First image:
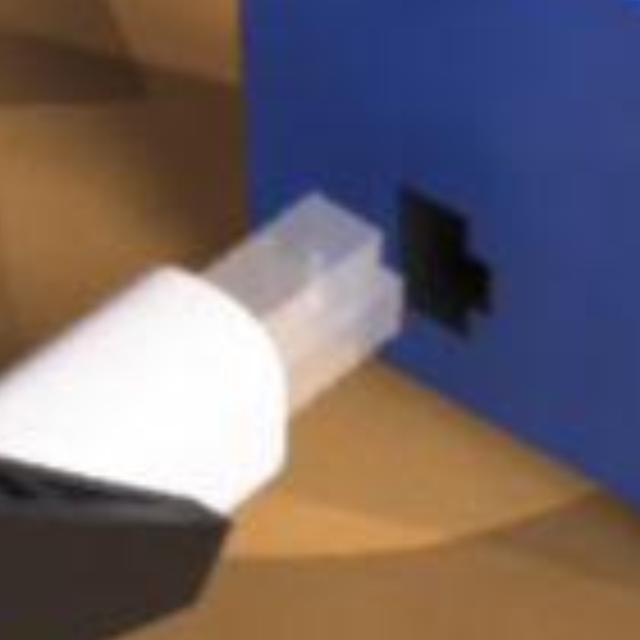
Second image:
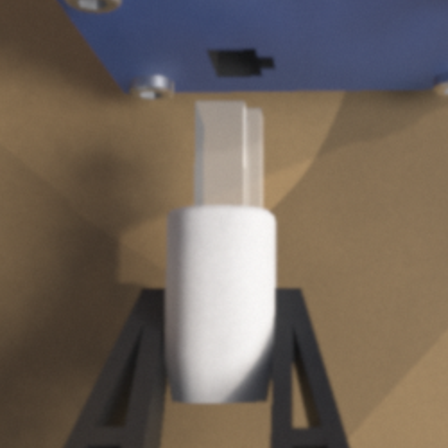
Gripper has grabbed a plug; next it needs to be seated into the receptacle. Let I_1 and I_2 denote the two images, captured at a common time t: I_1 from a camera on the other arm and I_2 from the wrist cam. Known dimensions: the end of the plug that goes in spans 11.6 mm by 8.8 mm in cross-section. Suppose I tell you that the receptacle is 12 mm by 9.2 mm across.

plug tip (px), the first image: [347, 269]
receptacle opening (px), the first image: [433, 261]
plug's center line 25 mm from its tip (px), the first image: [118, 442]
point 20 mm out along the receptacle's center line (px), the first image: [259, 394]
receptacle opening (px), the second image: [235, 63]
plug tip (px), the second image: [223, 112]
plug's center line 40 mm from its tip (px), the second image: [220, 396]
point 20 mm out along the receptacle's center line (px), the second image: [234, 197]
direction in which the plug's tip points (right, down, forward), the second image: [0.00, -0.99, 0.12]
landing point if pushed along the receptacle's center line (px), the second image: [223, 54]
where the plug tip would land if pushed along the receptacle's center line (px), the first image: [420, 214]
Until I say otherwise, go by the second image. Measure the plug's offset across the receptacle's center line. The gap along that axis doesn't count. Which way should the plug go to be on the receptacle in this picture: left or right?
right
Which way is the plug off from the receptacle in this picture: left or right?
left
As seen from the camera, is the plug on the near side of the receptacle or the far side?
near
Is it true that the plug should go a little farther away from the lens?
Yes
